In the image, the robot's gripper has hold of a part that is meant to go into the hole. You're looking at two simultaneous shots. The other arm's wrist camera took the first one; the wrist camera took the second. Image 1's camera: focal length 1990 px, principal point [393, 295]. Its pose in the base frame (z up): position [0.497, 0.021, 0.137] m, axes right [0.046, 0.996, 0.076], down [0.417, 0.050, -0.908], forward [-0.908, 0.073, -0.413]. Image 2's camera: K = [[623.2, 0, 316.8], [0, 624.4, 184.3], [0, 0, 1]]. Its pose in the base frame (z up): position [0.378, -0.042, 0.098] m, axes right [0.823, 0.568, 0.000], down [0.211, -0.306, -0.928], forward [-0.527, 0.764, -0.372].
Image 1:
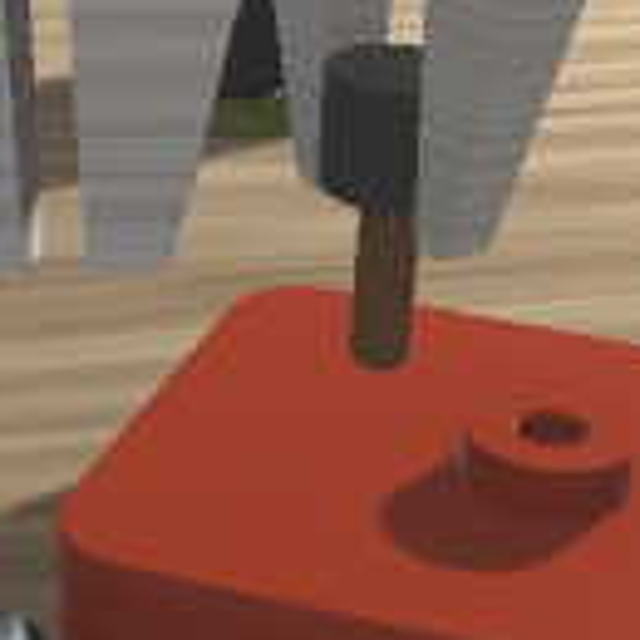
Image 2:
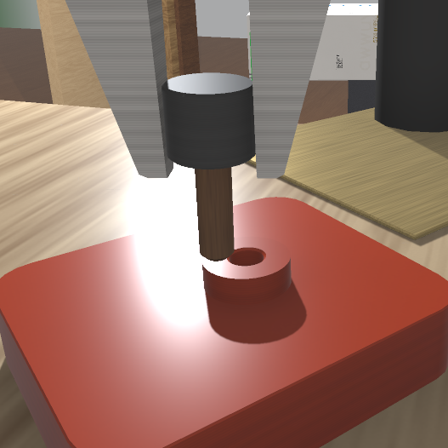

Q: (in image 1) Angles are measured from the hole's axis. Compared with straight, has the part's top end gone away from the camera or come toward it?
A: Toward
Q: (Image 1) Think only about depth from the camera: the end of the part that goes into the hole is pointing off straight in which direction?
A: Away from the camera
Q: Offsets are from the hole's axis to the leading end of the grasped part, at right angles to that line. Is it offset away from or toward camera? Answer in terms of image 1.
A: Toward
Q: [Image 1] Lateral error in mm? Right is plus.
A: -20.5 mm
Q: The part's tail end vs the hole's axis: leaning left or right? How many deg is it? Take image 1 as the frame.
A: left, 0.1°
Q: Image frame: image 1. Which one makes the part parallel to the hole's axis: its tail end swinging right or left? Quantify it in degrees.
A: right, 0.1°
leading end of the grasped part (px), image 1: [378, 361]
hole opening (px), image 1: [551, 427]
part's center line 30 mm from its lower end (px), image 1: [398, 106]
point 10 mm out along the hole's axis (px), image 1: [560, 352]
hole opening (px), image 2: [246, 256]
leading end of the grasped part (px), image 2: [217, 255]
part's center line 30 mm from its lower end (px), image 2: [210, 106]
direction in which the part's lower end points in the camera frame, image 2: [-0.02, 0.92, 0.39]
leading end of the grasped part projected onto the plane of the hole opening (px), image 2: [221, 316]
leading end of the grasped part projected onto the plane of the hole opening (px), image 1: [370, 470]
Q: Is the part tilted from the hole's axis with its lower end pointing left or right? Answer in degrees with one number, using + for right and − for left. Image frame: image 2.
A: -1.0
